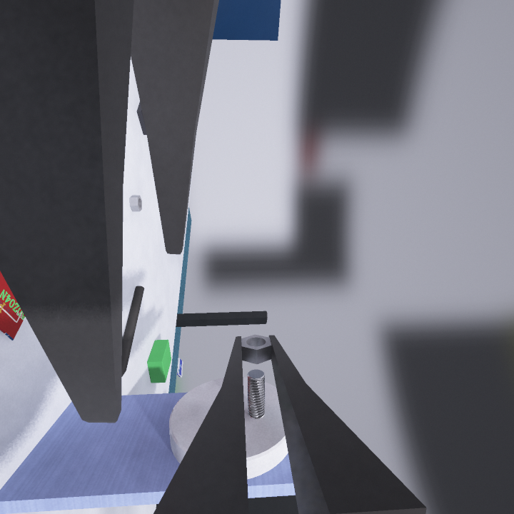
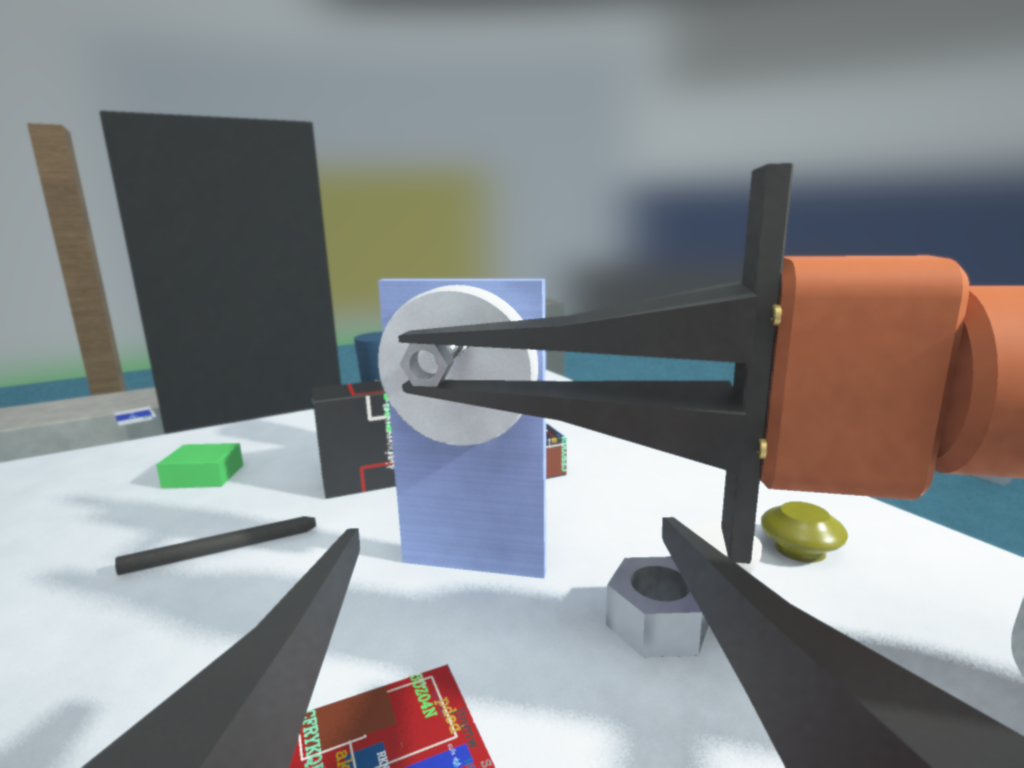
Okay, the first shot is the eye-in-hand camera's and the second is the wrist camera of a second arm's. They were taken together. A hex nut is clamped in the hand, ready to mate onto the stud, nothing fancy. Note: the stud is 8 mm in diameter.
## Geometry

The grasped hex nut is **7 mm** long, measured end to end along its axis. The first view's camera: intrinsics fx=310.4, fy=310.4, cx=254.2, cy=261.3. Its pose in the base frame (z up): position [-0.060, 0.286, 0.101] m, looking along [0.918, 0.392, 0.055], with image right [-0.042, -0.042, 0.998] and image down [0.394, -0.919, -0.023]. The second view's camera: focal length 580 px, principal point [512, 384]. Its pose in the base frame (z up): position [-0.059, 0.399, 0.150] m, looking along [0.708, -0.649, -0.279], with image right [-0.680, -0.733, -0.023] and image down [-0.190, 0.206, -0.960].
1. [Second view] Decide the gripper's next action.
It's lined up and straight, so push it straight on.

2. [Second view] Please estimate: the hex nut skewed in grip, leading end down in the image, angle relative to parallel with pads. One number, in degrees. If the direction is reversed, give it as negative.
0
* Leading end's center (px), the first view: [256, 356]
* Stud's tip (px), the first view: [256, 373]
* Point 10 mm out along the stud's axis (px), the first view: [255, 353]
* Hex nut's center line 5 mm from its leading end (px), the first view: [256, 345]
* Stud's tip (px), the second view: [441, 353]
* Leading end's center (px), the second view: [431, 359]
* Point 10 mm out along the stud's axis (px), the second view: [429, 361]
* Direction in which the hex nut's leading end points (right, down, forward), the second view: [0.21, -0.28, 0.94]
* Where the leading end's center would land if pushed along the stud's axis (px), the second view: [440, 352]
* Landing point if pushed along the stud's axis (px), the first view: [256, 373]

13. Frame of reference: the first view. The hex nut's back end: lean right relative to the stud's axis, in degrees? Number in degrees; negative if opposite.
0

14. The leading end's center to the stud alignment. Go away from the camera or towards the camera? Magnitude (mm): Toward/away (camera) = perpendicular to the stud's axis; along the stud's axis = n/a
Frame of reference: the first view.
Towards, 0.1 mm
